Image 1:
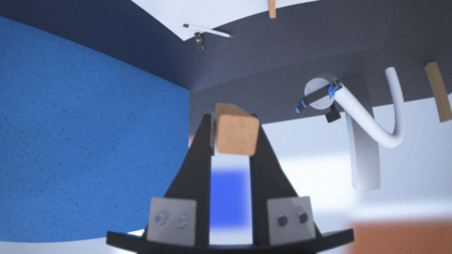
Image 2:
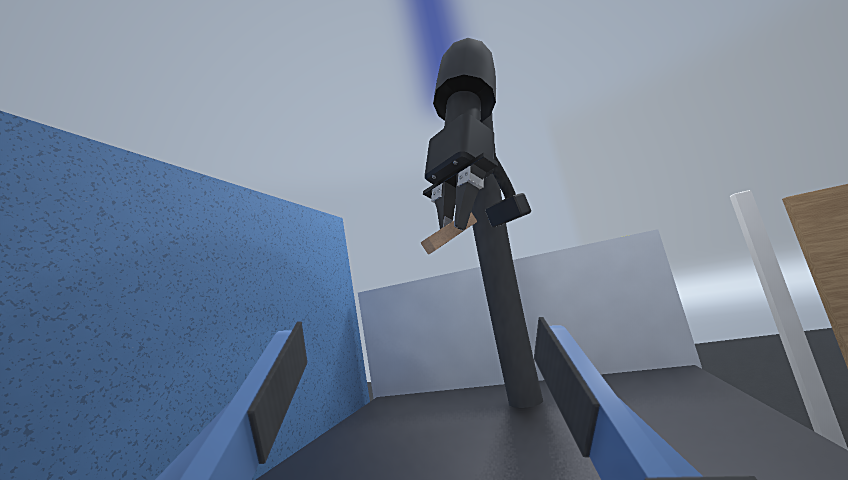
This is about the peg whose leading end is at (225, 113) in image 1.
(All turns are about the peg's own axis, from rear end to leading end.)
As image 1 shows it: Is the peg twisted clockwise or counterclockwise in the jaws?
Clockwise
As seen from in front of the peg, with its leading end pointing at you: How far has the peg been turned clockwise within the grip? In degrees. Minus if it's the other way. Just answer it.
-7
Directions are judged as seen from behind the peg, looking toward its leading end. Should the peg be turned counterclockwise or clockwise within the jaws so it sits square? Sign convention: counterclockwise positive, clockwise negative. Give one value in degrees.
+7
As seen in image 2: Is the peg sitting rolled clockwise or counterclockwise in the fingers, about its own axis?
Counterclockwise
